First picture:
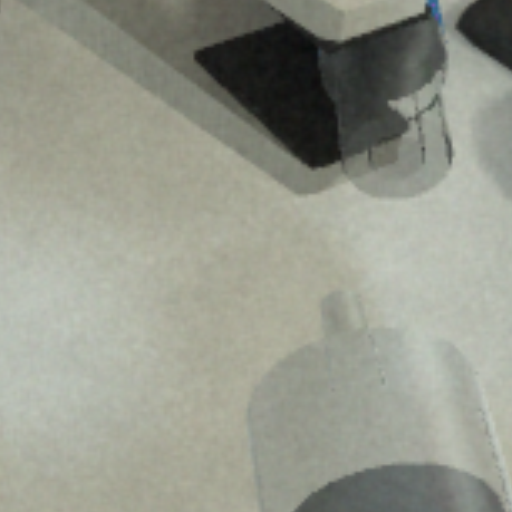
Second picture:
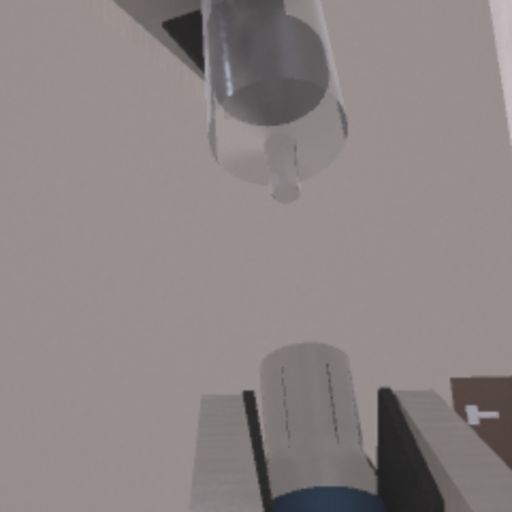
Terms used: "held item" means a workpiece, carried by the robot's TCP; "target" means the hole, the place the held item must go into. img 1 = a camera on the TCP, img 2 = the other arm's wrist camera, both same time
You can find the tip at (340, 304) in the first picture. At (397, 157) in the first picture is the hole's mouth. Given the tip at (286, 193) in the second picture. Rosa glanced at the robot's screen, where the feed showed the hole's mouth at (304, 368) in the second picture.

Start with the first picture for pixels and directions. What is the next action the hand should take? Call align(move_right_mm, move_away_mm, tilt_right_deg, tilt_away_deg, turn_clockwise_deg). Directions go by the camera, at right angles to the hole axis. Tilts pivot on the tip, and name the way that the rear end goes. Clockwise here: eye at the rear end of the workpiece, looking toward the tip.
align(8.2, 2.7, -5, -1, 0)
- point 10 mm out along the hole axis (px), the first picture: (404, 212)
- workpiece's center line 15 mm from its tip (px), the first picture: (363, 410)
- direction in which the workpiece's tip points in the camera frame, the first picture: [-0.10, -0.66, 0.74]
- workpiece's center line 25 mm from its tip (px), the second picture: (273, 98)
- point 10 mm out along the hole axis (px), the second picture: (298, 311)
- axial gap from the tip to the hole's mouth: 26.4 mm
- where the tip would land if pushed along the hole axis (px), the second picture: (302, 334)
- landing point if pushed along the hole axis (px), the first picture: (326, 148)
